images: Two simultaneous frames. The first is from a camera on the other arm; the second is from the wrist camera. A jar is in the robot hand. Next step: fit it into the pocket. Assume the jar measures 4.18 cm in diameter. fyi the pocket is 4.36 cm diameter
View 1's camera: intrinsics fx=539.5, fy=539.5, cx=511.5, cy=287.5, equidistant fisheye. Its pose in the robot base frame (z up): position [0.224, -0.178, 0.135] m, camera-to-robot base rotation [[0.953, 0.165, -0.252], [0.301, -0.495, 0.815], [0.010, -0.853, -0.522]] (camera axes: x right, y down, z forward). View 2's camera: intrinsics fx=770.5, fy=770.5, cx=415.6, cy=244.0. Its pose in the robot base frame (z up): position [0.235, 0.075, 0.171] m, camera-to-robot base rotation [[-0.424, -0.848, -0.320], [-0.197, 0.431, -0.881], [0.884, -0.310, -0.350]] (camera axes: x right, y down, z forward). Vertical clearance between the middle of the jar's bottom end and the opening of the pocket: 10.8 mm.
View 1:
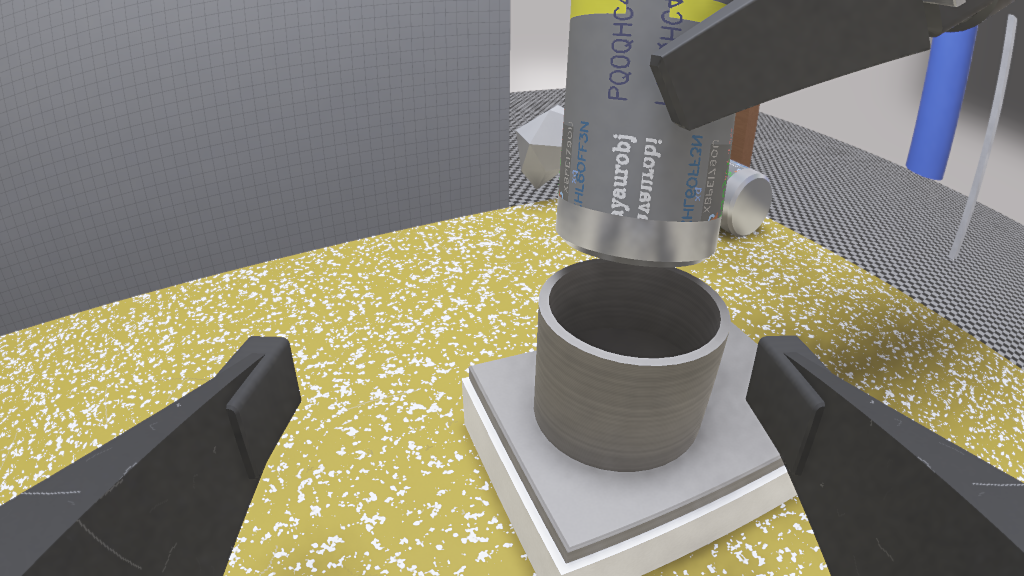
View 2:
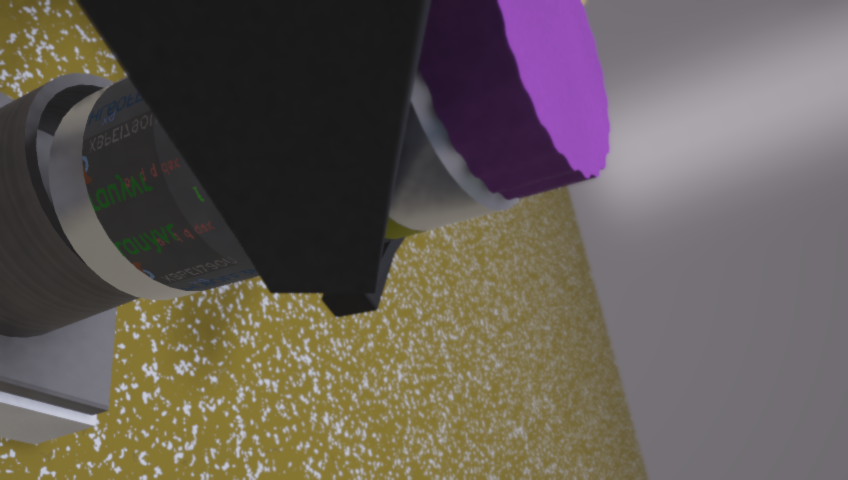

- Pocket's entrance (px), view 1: (635, 303)
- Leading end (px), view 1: (635, 243)
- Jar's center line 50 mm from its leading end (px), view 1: (654, 47)
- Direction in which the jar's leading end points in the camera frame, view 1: [-0.05, 0.93, 0.36]
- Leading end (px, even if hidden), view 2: (141, 196)
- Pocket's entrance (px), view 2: (124, 181)
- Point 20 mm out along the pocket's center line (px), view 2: (198, 148)
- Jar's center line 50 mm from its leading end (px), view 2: (345, 120)
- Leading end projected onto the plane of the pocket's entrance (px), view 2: (100, 214)
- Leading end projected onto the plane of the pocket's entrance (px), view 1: (630, 279)

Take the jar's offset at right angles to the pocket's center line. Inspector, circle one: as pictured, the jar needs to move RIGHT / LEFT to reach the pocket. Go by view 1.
Right

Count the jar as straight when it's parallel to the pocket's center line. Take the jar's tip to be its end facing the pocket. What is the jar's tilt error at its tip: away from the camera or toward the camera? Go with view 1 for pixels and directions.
The tip is off by 10° toward the camera.

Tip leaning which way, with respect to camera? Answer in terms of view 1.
Toward the camera.

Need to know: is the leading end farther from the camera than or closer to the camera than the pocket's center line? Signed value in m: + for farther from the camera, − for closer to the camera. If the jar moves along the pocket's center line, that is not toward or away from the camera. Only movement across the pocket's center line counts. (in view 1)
+0.0118
